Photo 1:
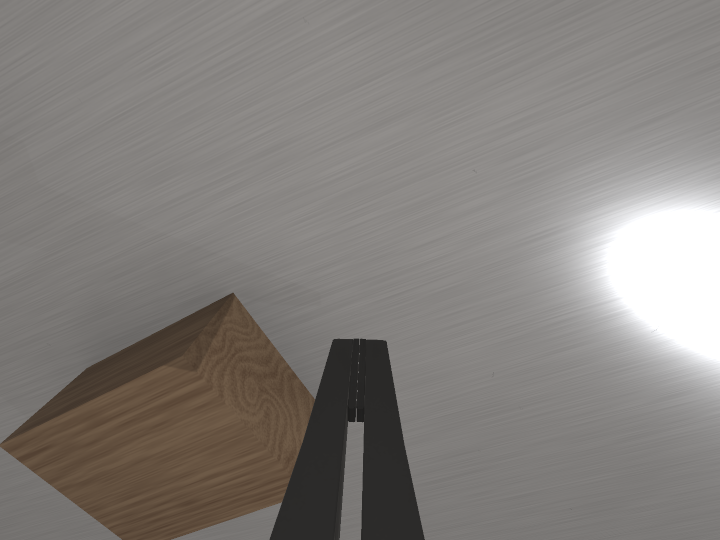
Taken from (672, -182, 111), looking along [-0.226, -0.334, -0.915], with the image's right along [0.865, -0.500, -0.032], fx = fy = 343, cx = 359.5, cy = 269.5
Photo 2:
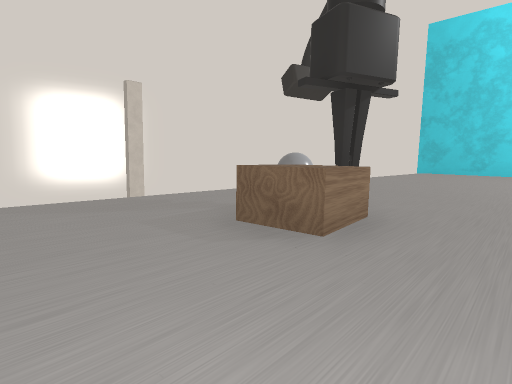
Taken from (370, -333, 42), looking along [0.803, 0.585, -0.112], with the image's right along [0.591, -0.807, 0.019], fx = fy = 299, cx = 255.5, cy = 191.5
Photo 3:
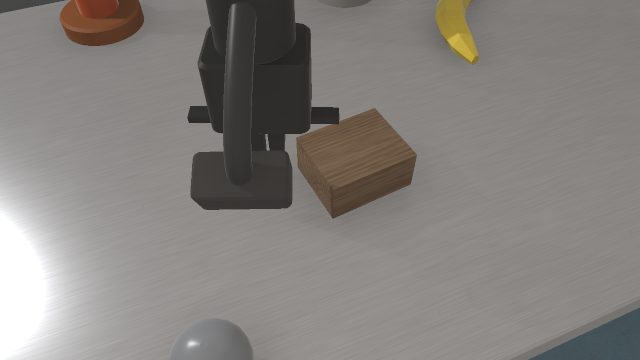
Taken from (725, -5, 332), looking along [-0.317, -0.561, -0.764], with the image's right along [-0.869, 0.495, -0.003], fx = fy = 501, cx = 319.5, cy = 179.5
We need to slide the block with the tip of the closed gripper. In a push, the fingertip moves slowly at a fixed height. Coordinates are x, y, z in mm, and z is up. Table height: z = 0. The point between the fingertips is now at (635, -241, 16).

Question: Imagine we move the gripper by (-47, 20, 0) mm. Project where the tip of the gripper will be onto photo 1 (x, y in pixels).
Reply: (213, 355)

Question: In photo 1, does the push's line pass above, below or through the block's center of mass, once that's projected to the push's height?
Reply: Above it

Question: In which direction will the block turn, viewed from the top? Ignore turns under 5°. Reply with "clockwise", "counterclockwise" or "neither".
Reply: counterclockwise
